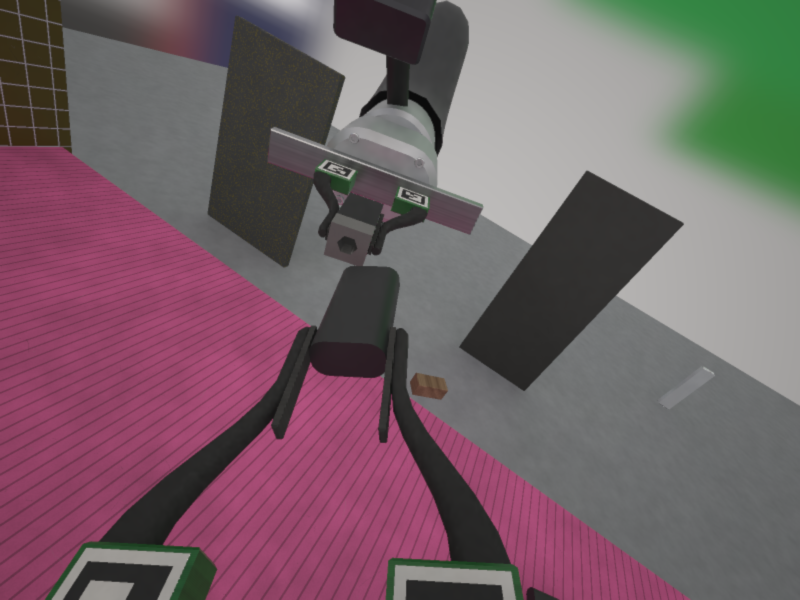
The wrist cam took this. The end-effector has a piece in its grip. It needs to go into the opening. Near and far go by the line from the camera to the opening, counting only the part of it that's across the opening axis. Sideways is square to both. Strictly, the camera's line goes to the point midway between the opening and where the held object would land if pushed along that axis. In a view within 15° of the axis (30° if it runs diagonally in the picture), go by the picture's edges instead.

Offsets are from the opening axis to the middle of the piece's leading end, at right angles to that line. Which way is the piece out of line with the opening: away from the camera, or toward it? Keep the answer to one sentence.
It is out of line away from the camera.

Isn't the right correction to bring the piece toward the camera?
Yes

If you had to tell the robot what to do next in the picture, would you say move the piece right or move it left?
I'd say move it left.

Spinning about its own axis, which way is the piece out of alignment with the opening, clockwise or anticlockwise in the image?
It's out anticlockwise.

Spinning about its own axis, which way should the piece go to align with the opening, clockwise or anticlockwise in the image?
It should go clockwise.

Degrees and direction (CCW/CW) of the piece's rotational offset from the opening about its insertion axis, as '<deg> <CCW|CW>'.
20 CCW
